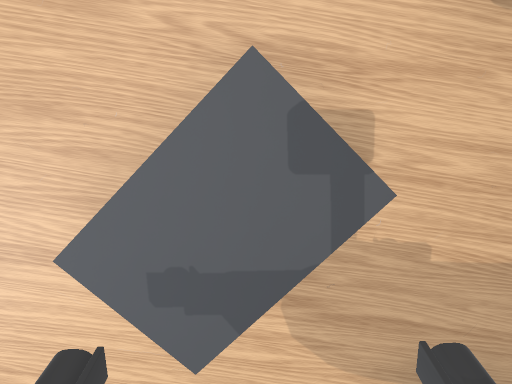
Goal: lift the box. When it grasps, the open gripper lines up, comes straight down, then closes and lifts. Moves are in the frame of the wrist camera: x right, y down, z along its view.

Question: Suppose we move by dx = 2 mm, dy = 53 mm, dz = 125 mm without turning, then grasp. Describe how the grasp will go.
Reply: The fingers miss it, and close on air.
